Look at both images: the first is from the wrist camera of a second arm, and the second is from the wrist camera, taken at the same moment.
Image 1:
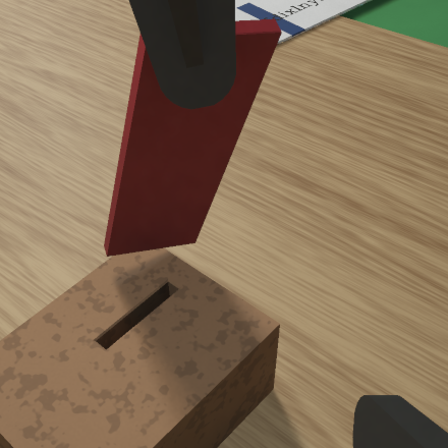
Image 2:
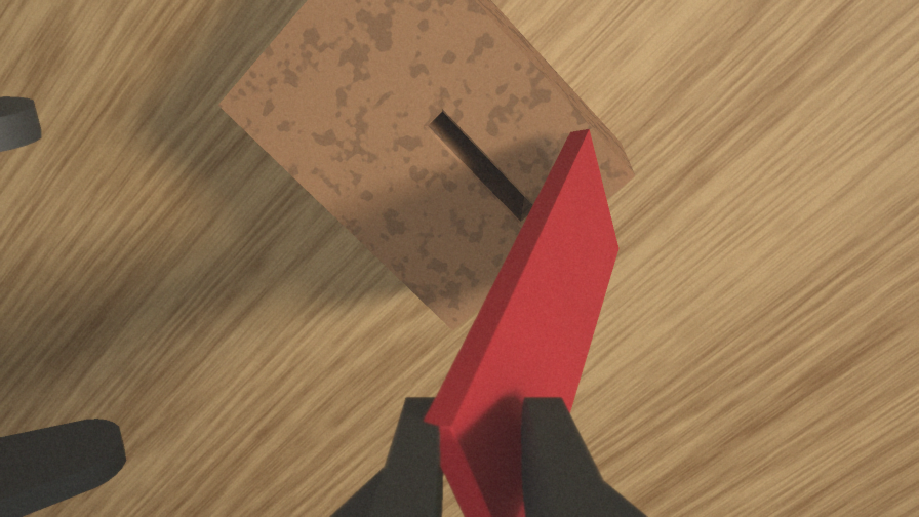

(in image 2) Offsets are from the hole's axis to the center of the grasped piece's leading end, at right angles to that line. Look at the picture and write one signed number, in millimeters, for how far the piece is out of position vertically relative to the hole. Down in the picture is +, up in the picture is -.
+3.4 mm
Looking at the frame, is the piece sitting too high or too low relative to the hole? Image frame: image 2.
Too low
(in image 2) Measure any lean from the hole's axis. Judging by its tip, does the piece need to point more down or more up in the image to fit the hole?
down
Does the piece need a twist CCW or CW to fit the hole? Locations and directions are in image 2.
It needs a 29° twist CCW.
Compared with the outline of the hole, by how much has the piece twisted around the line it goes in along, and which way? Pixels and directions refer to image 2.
Clockwise, 29°.
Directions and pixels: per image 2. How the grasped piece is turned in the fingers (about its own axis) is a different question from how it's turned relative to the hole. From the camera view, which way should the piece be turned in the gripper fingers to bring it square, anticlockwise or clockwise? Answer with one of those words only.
clockwise
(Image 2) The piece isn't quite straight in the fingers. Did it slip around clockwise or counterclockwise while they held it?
It slipped around counterclockwise, 19 degrees.
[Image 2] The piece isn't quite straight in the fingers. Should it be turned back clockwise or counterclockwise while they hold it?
It should be turned back clockwise, 19 degrees.
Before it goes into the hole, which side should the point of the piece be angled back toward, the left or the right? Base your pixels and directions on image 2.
It should be angled back toward the left.
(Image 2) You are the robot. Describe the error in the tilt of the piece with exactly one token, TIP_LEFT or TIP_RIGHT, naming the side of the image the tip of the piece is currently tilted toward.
TIP_RIGHT
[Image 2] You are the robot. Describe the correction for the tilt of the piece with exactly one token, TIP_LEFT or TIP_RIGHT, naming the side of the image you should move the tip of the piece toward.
TIP_LEFT
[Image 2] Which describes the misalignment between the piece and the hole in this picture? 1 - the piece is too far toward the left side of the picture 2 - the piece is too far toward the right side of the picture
2
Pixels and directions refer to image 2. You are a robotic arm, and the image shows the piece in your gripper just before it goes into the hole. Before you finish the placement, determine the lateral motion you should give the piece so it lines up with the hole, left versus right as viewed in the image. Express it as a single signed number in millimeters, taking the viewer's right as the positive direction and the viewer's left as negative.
-22.1 mm
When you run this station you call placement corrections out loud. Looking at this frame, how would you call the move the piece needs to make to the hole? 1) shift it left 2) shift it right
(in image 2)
1
